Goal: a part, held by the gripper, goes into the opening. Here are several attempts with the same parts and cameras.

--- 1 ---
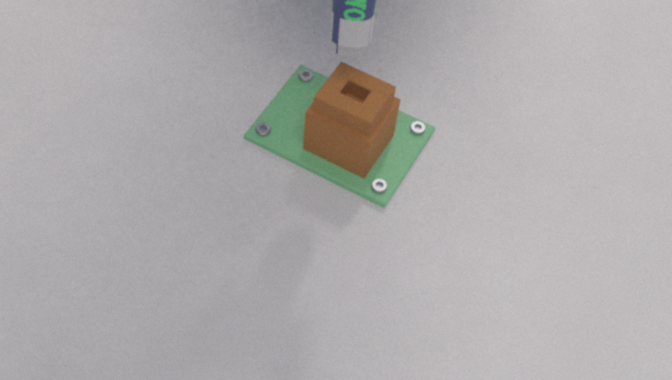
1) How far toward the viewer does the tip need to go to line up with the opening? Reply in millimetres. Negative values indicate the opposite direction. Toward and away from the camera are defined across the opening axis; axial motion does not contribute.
-1
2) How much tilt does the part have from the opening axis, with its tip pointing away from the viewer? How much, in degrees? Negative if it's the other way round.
0
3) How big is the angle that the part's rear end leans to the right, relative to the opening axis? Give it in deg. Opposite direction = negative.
-1
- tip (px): [349, 49]
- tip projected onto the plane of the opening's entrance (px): [344, 91]

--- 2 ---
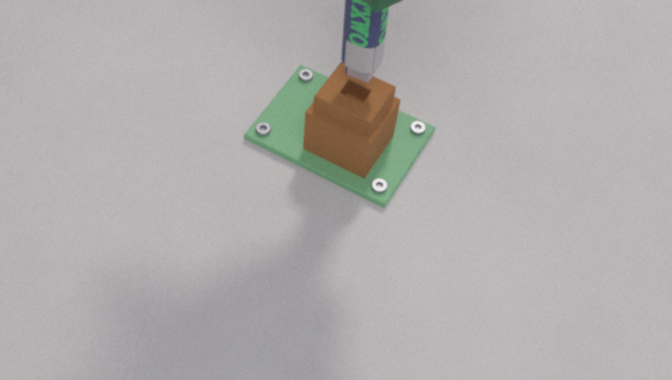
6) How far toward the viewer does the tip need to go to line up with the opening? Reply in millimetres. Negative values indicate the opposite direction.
3
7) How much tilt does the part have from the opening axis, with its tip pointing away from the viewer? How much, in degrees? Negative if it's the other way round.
-1
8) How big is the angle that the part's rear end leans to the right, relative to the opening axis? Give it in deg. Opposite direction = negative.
-2
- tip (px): [360, 72]
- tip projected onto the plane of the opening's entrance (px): [359, 85]

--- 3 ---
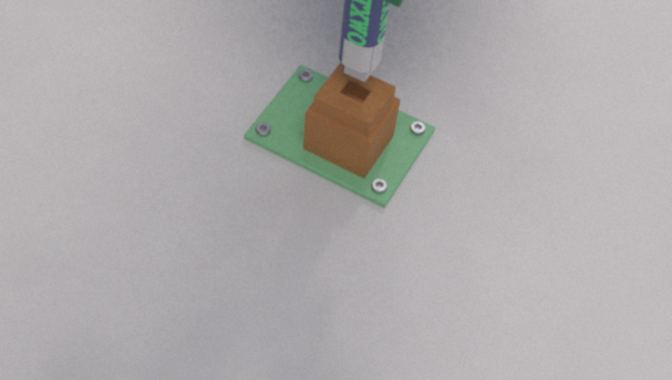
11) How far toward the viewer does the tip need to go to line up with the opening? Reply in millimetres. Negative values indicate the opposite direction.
0
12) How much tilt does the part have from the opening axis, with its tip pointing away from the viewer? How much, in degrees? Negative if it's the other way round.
0
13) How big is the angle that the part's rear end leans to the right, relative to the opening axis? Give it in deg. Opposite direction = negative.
0
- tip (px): [357, 71]
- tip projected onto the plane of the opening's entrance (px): [355, 90]

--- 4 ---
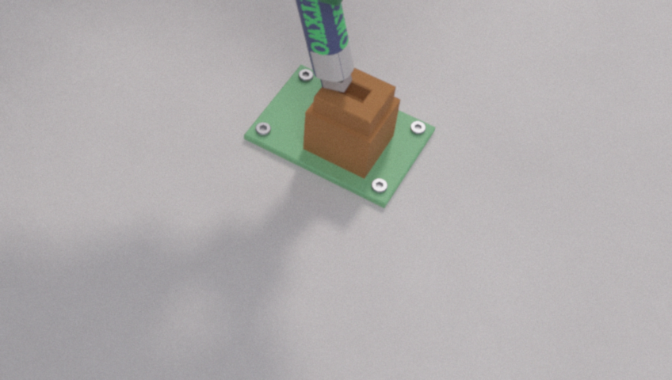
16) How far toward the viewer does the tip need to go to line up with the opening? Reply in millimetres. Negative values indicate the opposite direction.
0
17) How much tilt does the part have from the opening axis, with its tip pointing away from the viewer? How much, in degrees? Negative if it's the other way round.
-5
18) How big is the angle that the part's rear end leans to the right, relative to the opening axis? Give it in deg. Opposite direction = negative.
-14
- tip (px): [337, 84]
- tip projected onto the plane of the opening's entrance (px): [336, 87]

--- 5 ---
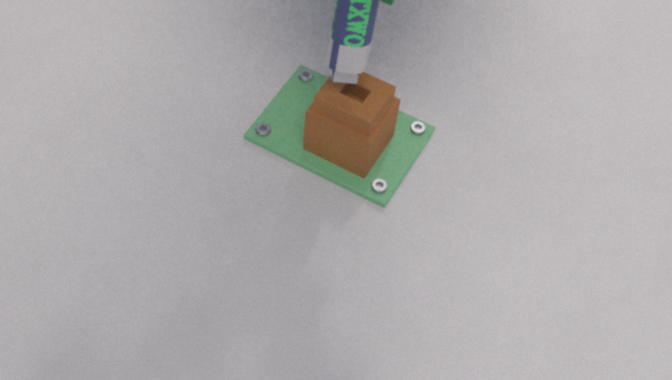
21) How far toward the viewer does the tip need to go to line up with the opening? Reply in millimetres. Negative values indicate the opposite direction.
-1
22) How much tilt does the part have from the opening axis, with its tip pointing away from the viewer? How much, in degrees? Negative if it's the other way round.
-5
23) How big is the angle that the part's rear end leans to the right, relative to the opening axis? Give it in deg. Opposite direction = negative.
3
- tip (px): [343, 76]
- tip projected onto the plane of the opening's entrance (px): [342, 92]

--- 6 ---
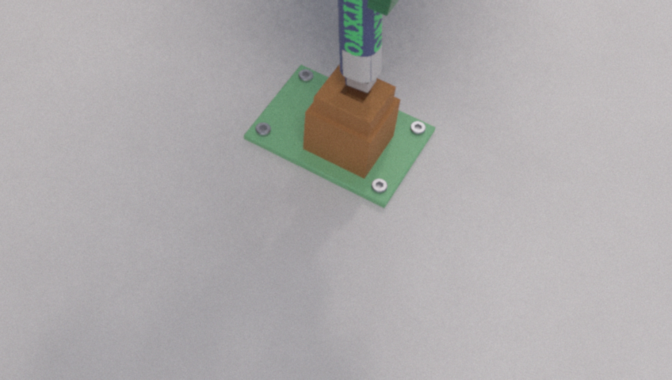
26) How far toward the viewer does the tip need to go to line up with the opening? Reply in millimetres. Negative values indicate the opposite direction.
1
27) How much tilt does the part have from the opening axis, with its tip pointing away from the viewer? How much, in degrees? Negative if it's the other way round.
-2
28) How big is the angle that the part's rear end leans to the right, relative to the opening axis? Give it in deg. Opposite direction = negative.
-6
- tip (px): [360, 83]
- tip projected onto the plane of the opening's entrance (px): [359, 90]

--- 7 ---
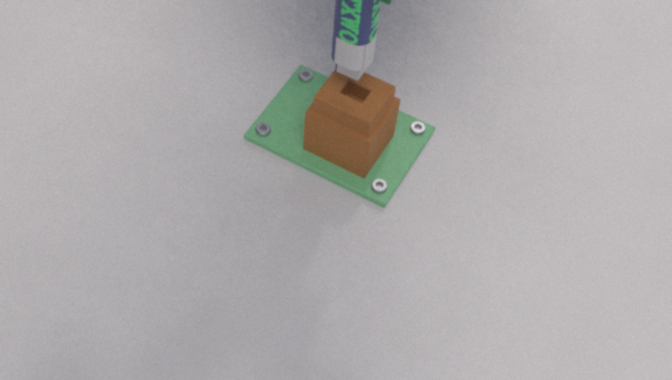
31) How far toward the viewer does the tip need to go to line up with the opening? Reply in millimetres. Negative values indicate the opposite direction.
-1
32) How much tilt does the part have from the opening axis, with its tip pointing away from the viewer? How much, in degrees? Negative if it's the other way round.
0
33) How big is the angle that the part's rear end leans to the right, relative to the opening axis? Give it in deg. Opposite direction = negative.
-1
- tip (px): [350, 70]
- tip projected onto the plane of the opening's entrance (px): [348, 91]

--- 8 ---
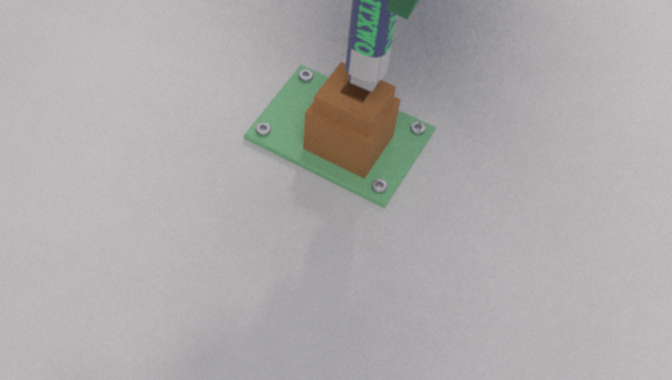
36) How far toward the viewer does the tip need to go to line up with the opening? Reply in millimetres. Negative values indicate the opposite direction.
-4
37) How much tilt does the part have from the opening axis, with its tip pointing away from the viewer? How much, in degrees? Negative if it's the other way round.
0
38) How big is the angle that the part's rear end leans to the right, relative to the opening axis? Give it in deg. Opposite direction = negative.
0
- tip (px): [364, 81]
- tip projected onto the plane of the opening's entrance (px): [361, 101]
